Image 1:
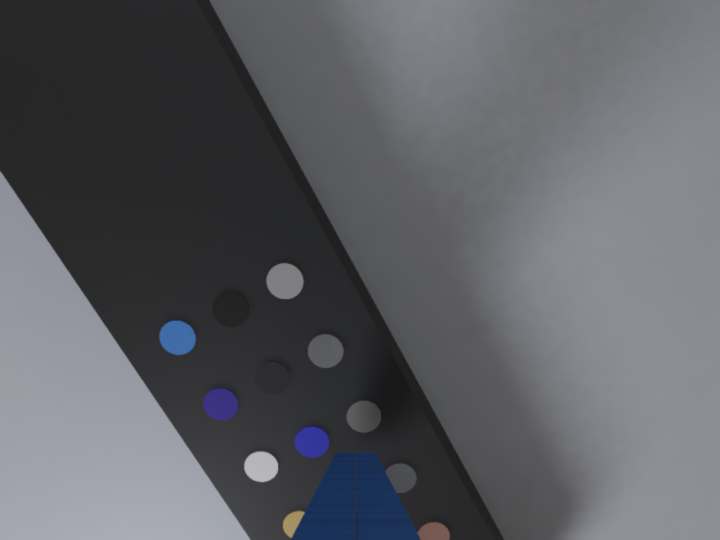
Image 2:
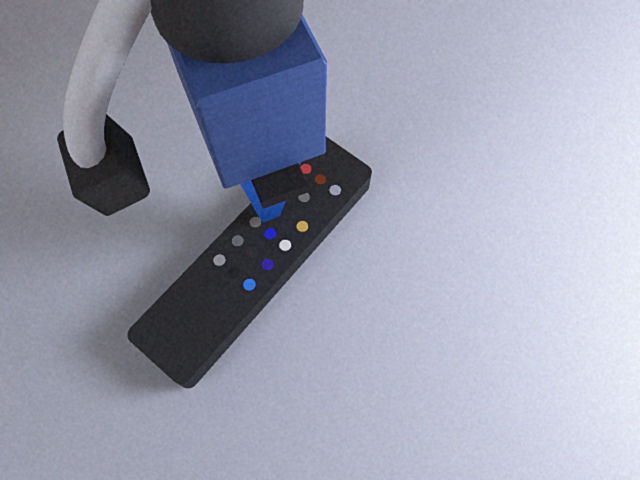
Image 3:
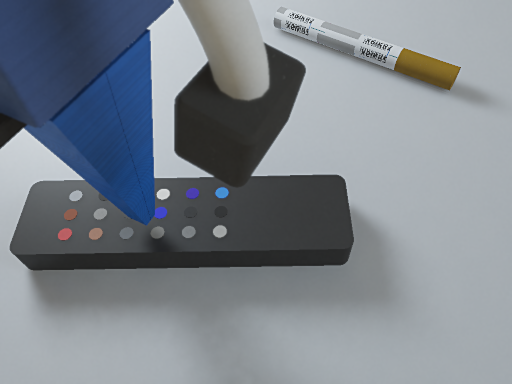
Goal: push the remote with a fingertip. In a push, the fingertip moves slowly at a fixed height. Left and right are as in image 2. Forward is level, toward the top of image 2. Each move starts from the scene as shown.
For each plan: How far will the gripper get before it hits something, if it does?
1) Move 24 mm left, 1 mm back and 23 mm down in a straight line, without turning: About 9 mm
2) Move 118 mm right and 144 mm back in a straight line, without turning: All the way
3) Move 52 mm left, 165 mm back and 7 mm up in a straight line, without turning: All the way
